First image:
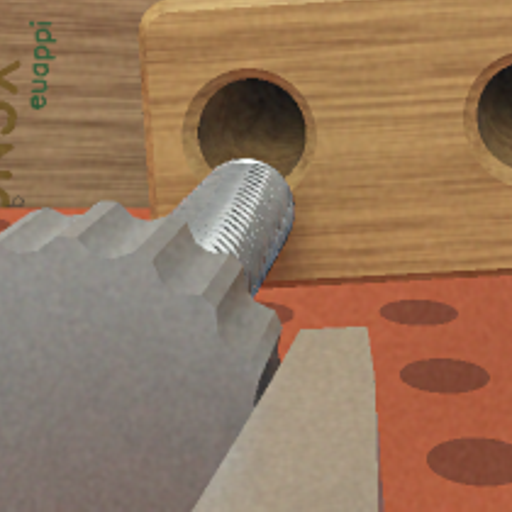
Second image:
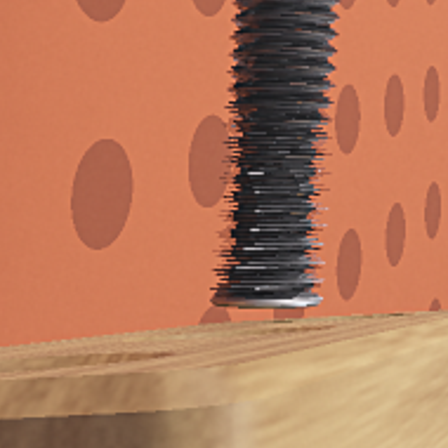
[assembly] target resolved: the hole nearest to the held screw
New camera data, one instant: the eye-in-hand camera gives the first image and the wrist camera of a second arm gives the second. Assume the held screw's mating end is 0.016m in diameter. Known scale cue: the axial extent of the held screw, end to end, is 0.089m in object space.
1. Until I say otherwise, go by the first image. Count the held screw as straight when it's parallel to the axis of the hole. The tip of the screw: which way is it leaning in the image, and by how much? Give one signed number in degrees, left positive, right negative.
3°
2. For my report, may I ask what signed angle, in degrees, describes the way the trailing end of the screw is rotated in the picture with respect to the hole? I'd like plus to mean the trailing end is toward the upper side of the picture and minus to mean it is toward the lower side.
+5°
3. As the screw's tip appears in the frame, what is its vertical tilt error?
Tip tilted down
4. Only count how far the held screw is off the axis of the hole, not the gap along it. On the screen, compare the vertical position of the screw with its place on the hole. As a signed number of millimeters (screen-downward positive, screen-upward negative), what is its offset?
+11 mm
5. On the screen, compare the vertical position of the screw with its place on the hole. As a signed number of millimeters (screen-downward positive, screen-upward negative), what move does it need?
-11 mm
